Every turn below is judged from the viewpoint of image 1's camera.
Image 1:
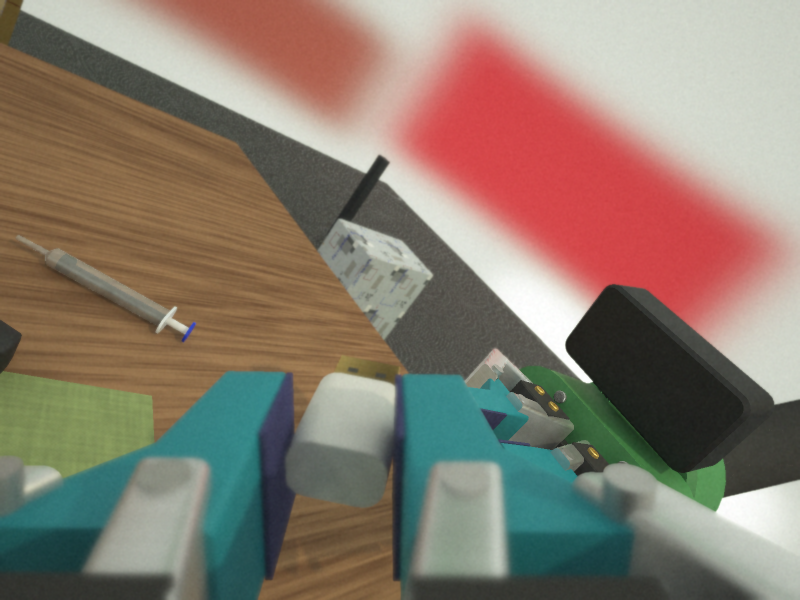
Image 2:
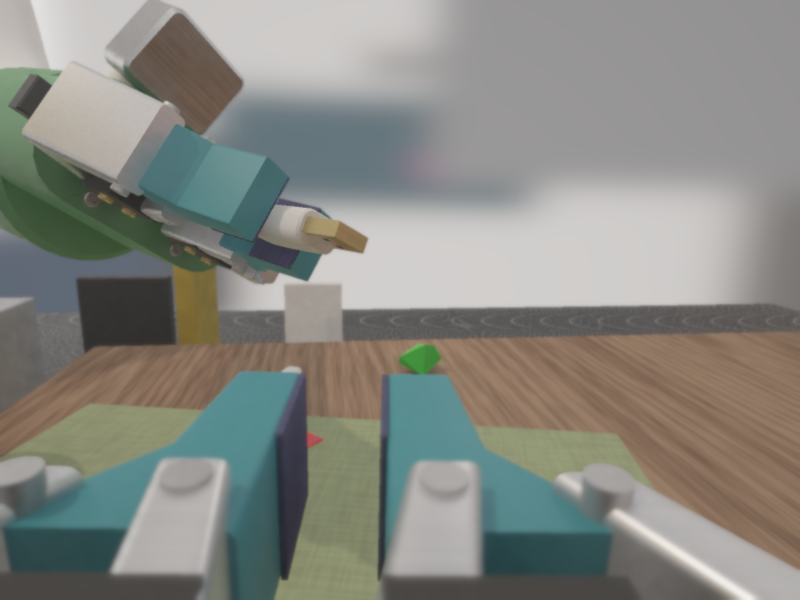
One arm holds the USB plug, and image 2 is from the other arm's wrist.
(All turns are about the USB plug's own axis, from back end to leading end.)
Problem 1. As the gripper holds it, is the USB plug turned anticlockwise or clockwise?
clockwise

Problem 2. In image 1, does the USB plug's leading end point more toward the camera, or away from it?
away
